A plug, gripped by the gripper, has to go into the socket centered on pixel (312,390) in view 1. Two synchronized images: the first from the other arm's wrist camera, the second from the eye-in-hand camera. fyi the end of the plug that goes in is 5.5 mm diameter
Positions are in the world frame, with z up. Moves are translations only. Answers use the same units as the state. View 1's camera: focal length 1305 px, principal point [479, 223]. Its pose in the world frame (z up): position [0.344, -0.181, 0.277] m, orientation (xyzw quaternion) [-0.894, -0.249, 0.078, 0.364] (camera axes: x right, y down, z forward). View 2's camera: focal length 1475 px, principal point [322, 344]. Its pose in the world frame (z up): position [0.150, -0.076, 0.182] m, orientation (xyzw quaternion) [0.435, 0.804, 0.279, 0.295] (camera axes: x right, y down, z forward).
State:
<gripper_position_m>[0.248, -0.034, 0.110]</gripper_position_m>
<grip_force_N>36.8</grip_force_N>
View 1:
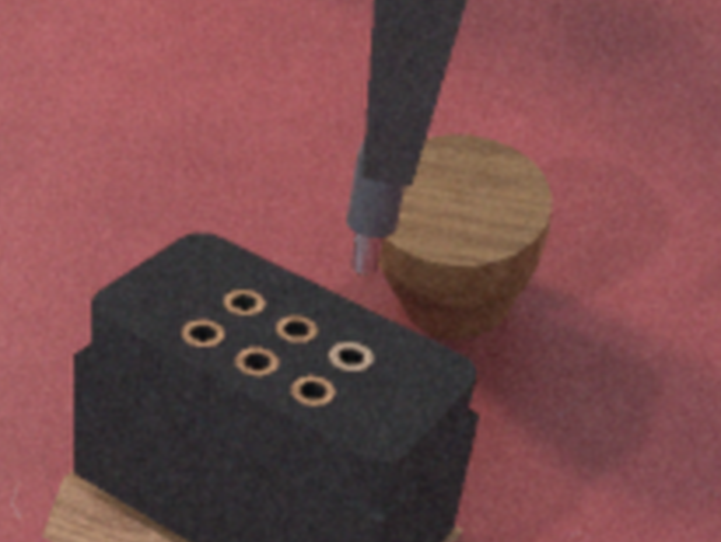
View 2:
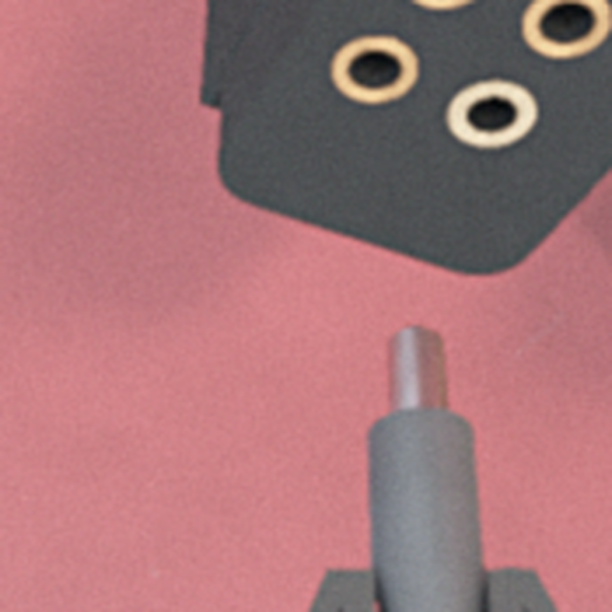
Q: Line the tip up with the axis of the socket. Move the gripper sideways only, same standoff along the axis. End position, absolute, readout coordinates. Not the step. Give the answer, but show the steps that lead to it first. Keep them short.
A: Now at [0.248, -0.034, 0.110]
Move by [-0.004, -0.006, 0.002]
x: 0.248 - 0.004 = 0.244
y: -0.034 - 0.006 = -0.040
z: 0.110 + 0.002 = 0.112
Answer: [0.244, -0.040, 0.112]
